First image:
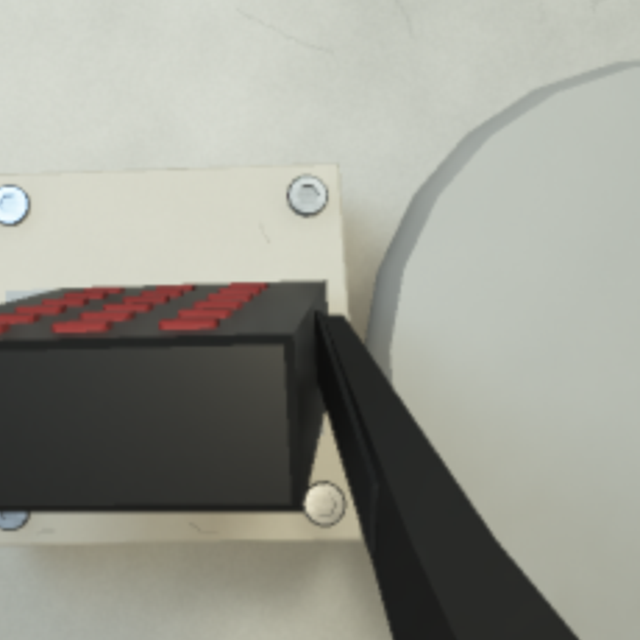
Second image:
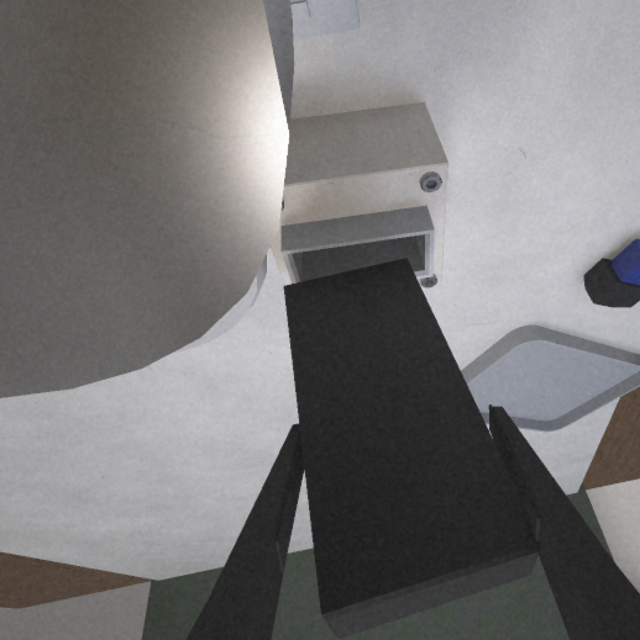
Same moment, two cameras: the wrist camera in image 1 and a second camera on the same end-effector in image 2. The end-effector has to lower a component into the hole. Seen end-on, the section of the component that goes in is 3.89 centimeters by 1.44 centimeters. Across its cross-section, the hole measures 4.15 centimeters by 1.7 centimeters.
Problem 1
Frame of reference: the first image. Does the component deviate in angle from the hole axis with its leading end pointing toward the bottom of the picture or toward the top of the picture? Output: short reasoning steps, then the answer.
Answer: Leading end at (194, 333)
50 mm back along its center line: (136, 375)
If it were straight, that would be at (185, 300)
The difference has a component of 74.0 px toward the bottom of the picture
At about 9.27 px/mm, that's 74.0 / 9.27 = 8.0 mm
Its tail end leans asin(8.0 / 50) = 9° that way, so its leading end points toward the top of the picture
Answer: Up

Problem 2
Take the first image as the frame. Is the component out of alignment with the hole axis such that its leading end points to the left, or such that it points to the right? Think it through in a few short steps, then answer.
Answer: Leading end at (194, 333)
50 mm back along its center line: (136, 375)
If it were straight, that would be at (185, 300)
The difference has a component of 50.3 px to the left
At about 9.12 px/mm, that's 50.3 / 9.12 = 5.5 mm
Its tail end leans asin(5.5 / 50) = 6° that way, so its leading end points to the right
Answer: Right

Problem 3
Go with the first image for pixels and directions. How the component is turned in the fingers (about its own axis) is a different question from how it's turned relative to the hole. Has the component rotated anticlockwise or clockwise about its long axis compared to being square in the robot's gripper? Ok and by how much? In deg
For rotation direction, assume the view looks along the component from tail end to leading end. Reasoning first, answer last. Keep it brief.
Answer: Across its leading end, its midline runs from (192, 289) to (196, 378)
Square in the fingers, that would run from (193, 289) to (195, 378)
So it's rolled about 1° anticlockwise
Answer: Anticlockwise, 1°

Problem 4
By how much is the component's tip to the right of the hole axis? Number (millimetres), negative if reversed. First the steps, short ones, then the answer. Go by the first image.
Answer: Leading end at (194, 333), hole at (161, 362)
Gap along the axis ≈ 5.3 mm
Pushed straight in, it lands at (194, 336)
Its miss has a component of 33.7 px to the right
Scale that way ≈ 6.72 px/mm
Offset = 33.7 / 6.72 = 5.0 mm
Answer: 5.0

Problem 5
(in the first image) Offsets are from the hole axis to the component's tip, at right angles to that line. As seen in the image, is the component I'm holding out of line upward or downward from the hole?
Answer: upward

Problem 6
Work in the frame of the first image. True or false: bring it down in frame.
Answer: True
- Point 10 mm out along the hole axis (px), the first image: (158, 358)
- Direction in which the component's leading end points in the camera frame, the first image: [0.18, 0.08, 0.98]
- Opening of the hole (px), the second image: (362, 264)
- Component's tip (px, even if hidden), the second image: (349, 287)
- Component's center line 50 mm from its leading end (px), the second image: (387, 420)
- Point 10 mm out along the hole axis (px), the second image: (365, 288)
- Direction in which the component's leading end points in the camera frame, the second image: [-0.24, -0.62, 0.75]
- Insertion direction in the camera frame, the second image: [-0.14, -0.75, 0.65]
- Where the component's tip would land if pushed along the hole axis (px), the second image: (347, 274)
